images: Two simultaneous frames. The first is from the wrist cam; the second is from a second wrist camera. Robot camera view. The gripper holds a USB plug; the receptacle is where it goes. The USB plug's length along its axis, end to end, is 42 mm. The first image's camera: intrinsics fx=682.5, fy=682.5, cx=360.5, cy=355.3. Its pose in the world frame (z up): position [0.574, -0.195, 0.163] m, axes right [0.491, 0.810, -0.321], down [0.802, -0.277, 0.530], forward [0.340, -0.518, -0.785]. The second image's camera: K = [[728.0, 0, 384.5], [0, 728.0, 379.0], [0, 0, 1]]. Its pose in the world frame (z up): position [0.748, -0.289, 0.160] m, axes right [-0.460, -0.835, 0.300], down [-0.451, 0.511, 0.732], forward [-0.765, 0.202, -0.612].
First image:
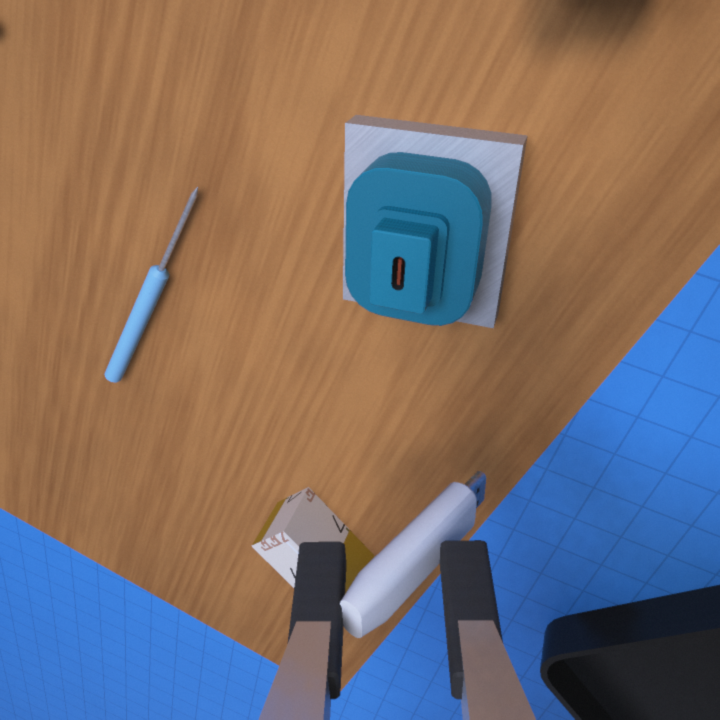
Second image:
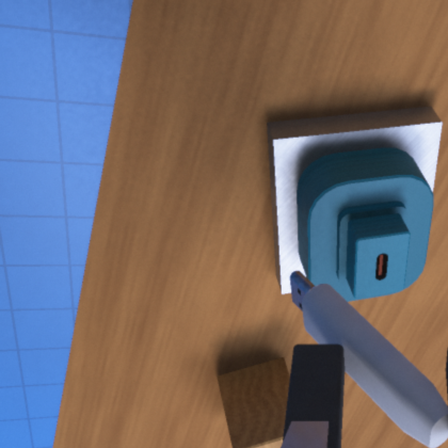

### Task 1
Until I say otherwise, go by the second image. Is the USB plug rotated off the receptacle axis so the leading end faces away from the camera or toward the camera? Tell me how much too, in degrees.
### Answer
Toward, 7°
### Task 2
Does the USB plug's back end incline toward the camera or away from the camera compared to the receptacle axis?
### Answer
Away
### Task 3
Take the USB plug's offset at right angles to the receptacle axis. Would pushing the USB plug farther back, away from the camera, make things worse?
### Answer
No
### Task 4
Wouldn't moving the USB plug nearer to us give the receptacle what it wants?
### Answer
No
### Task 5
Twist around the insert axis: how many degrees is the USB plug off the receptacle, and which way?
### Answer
4°, counterclockwise
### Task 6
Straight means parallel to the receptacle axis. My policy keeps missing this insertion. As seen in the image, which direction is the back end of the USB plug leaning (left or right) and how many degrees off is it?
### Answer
Right, 20 degrees
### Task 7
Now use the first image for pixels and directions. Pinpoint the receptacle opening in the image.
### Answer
(398, 273)
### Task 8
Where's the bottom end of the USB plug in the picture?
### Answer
(480, 485)
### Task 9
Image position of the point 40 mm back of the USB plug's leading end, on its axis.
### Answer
(359, 610)
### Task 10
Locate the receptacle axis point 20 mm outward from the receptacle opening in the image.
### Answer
(372, 314)
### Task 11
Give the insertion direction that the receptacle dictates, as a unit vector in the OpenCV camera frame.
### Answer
[0.32, -0.53, 0.79]
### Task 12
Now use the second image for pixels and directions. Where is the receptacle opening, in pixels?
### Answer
(381, 267)
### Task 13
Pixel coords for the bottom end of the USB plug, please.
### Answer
(295, 286)
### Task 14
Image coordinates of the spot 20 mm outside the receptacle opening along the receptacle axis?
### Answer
(406, 320)
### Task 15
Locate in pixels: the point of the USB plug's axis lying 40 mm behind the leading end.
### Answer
(432, 422)
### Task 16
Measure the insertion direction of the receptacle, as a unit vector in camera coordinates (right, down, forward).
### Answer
[-0.30, -0.73, 0.61]
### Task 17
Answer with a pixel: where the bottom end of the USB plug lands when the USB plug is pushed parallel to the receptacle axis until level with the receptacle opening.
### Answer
(261, 186)
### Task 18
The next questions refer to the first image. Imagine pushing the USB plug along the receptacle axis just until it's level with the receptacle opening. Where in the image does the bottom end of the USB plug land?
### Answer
(505, 395)
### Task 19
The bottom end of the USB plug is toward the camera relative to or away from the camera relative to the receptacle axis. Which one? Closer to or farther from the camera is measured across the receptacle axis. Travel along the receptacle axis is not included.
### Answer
Away
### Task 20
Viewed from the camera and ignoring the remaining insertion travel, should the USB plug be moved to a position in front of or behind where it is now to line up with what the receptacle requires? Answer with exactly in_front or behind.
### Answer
in_front
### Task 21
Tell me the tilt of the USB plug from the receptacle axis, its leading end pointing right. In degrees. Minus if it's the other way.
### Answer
20
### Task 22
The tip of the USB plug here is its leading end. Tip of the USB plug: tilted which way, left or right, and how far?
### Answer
20° to the right
